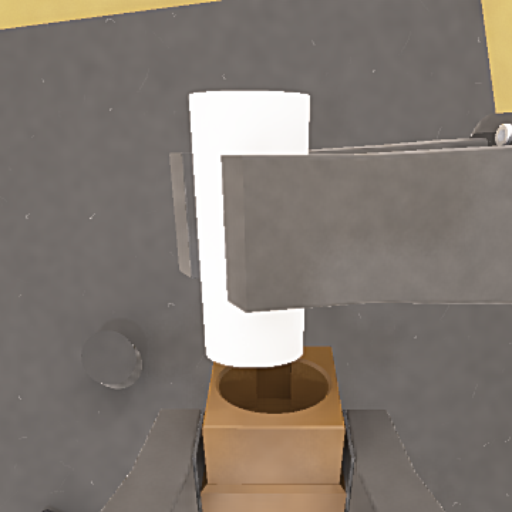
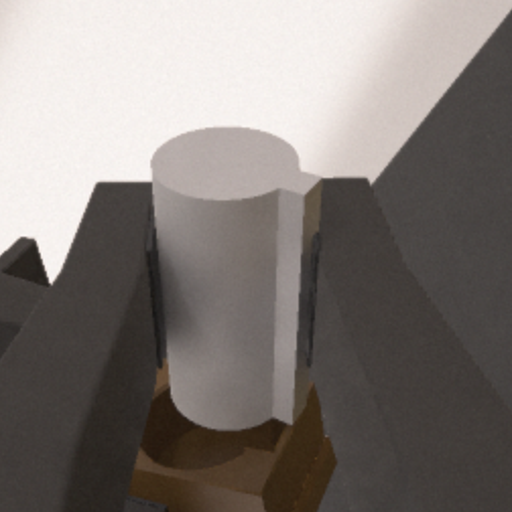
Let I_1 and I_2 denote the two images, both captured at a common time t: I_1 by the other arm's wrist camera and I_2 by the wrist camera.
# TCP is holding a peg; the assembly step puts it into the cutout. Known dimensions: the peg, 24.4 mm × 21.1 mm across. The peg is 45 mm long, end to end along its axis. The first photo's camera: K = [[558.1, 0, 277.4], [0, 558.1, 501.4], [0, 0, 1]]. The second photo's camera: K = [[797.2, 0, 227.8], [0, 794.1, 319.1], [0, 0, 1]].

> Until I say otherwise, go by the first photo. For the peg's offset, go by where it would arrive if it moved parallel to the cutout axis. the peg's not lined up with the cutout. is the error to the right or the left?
to the left
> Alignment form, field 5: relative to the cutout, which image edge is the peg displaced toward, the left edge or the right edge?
Left edge
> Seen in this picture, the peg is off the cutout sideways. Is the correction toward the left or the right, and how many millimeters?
Toward the right, 4.1 mm
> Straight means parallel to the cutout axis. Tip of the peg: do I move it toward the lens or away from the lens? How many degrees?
Away from the lens, 9°
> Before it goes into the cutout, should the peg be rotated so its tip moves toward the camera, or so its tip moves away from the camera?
It should be rotated so its tip moves away from the camera.
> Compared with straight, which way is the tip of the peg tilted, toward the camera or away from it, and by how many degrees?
Toward the camera, 9°
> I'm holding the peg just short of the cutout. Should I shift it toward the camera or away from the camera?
I should shift it toward the camera.
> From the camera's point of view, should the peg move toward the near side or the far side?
Toward the near side.
